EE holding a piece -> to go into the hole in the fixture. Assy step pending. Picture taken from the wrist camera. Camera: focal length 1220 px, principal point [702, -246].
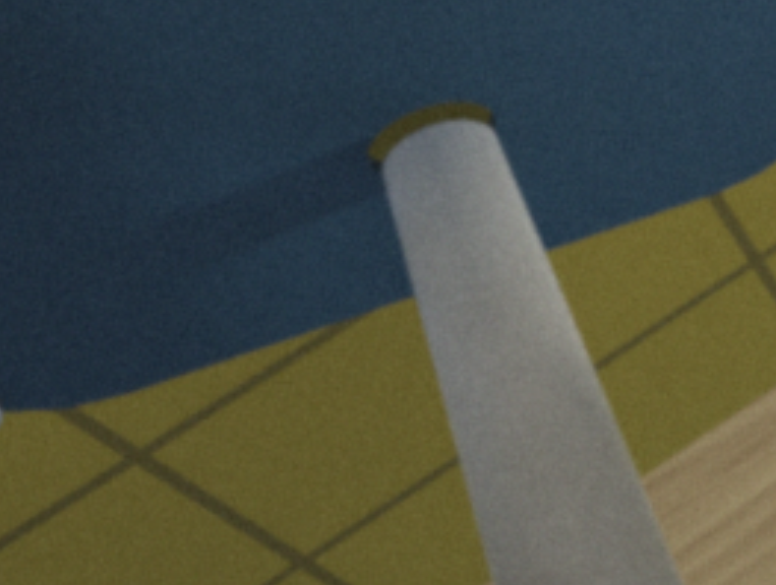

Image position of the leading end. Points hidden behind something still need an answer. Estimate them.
[439, 152]

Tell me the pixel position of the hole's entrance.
[433, 140]

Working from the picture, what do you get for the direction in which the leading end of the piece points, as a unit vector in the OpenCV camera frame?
[-0.39, -0.31, 0.87]

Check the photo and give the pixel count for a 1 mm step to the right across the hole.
9.5

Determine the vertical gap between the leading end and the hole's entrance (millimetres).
2.0

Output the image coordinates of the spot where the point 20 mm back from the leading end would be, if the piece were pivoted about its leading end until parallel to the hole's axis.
[485, 302]

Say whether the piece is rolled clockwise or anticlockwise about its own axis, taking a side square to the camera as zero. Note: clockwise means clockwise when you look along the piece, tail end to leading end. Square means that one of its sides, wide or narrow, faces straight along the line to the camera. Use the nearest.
clockwise

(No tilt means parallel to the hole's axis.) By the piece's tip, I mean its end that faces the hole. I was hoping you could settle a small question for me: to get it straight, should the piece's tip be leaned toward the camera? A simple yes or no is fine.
Yes

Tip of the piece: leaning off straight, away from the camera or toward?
Away
